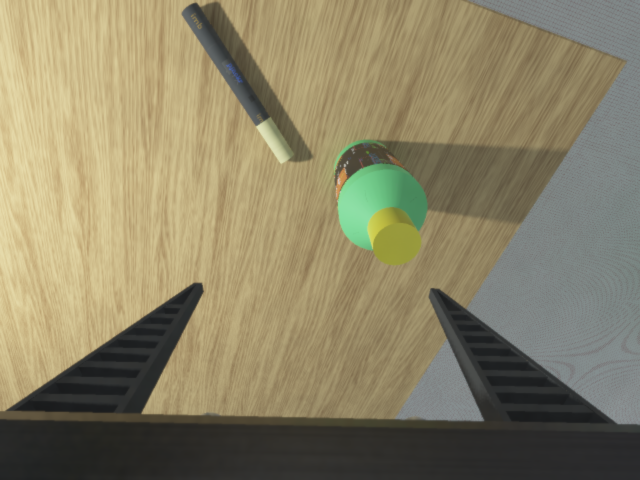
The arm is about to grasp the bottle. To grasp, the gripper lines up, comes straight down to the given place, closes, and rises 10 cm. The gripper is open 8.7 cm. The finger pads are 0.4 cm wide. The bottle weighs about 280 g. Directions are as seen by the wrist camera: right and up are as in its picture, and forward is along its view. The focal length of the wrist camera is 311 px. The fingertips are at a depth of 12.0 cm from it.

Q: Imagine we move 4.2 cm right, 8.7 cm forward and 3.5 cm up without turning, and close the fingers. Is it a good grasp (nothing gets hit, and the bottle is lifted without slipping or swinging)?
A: Yes
